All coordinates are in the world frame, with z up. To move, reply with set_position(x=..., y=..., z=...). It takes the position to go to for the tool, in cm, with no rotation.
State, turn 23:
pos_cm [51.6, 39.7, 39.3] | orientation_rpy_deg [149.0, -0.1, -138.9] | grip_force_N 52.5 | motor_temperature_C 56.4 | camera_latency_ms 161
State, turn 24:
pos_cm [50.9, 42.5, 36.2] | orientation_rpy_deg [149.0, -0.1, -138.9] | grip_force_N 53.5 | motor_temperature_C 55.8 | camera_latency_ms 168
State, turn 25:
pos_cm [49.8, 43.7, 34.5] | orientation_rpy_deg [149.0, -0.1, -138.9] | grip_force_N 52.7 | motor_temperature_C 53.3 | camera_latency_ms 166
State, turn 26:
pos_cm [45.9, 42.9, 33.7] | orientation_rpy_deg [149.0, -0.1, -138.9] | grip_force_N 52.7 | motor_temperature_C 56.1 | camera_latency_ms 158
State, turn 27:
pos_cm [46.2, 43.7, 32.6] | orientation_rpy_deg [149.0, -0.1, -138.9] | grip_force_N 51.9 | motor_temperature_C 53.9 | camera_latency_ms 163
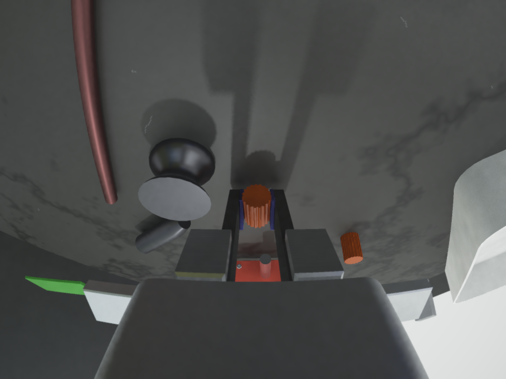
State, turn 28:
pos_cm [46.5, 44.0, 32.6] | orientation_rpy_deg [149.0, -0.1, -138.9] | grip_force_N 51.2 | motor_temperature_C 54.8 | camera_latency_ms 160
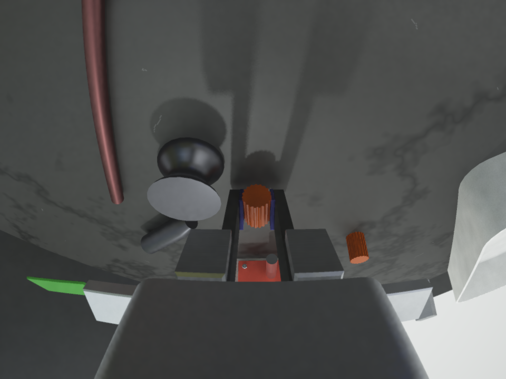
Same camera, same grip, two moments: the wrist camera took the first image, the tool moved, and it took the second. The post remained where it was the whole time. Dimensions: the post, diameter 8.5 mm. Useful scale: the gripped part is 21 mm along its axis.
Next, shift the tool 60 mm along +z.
set_position(x=46.5, y=44.0, z=38.6)
